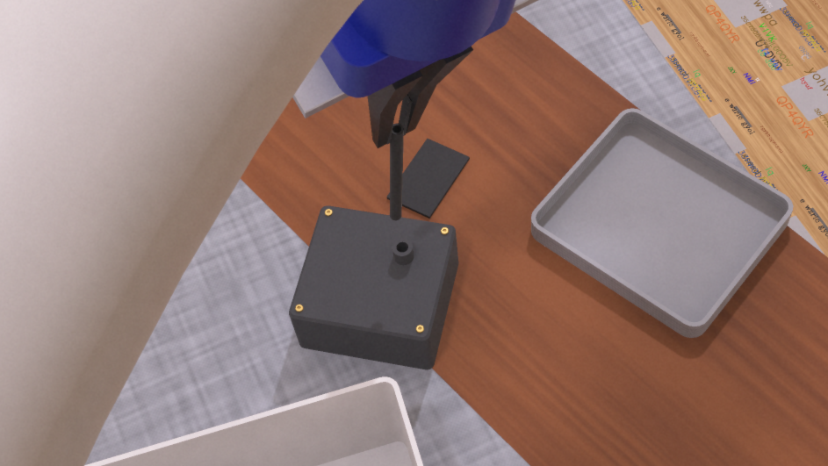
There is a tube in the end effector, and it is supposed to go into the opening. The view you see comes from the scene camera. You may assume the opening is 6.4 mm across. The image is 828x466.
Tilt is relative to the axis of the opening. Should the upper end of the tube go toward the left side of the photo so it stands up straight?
Yes
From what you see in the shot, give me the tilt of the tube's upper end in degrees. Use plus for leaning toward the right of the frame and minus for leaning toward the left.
5°
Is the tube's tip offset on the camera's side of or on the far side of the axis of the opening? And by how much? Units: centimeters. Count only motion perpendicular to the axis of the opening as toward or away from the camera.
Camera's side, 0.11 cm
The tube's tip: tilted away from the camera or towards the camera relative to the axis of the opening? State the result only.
Away
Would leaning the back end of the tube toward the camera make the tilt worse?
Yes
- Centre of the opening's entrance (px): (402, 247)
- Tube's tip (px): (395, 215)
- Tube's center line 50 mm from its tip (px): (396, 166)
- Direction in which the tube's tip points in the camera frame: [-0.04, 0.43, 0.90]
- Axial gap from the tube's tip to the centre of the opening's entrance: 3.40 cm
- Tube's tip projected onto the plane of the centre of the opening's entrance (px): (401, 249)
